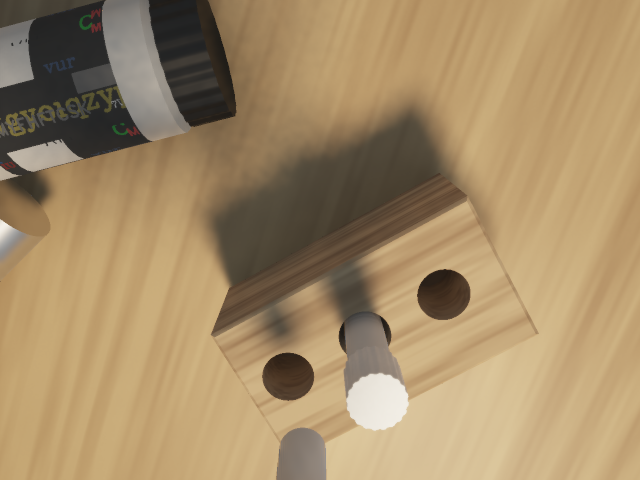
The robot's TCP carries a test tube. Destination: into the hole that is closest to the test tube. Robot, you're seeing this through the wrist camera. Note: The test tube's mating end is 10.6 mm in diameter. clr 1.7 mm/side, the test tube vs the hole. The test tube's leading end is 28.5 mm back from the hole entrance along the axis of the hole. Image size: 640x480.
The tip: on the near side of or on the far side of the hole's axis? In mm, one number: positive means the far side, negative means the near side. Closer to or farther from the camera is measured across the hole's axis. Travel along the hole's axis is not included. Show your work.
Tip at (302, 446), hole at (288, 376)
Gap along the axis ≈ 28.5 mm
Pushed straight in, it lands at (304, 391)
Its miss has a component of 13.6 px to the far side
Scale that way ≈ 3.42 px/mm
Offset = 13.6 / 3.42 = 4.0 mm
Answer: 4.0
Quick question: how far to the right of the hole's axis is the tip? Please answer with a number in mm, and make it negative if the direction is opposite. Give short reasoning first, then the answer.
Tip at (302, 446), hole at (288, 376)
Gap along the axis ≈ 28.5 mm
Pushed straight in, it lands at (304, 391)
Its miss has a component of 17.0 px right
Scale that way ≈ 3.71 px/mm
Offset = 17.0 / 3.71 = 4.6 mm
Answer: 4.6
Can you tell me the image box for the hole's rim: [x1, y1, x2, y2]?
[262, 352, 314, 400]
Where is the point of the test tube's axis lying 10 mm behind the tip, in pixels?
(301, 469)
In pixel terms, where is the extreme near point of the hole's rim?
(289, 352)
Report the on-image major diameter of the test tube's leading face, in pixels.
41 px
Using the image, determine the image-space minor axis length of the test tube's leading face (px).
38 px
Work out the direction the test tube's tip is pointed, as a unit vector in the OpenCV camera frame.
[0.00, -0.20, 0.98]
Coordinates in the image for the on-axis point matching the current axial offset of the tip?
(283, 430)
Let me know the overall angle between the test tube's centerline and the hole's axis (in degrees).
2°
